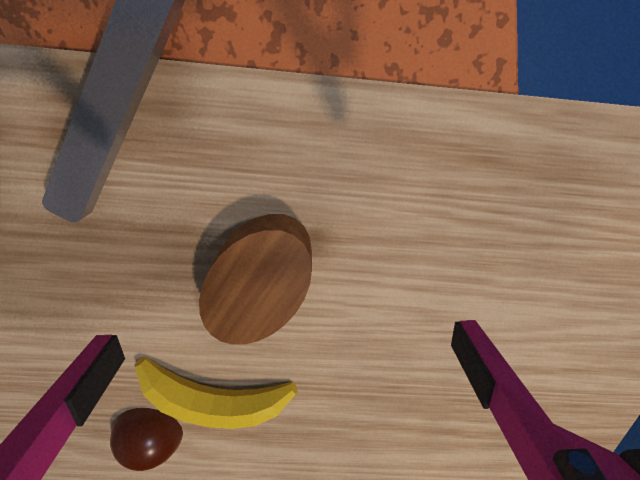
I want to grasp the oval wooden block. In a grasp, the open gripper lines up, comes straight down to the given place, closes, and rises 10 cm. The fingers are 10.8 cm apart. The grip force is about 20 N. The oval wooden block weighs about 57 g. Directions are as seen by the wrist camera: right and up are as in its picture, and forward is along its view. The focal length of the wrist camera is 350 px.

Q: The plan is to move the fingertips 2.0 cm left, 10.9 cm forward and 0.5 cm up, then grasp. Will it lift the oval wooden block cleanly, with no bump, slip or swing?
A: Yes

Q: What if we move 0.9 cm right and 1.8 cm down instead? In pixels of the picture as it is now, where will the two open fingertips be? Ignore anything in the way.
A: (148, 402) and (478, 388)

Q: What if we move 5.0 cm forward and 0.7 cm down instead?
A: (182, 328) and (412, 319)

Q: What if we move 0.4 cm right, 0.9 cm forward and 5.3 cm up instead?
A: (148, 187) and (454, 176)

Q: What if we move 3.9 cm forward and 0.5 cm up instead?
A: (172, 307) and (418, 298)

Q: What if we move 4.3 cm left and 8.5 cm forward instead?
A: (131, 300) and (321, 293)

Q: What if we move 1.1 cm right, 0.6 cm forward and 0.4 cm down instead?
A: (165, 353) and (478, 340)

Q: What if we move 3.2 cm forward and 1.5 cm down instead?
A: (164, 360) and (423, 349)
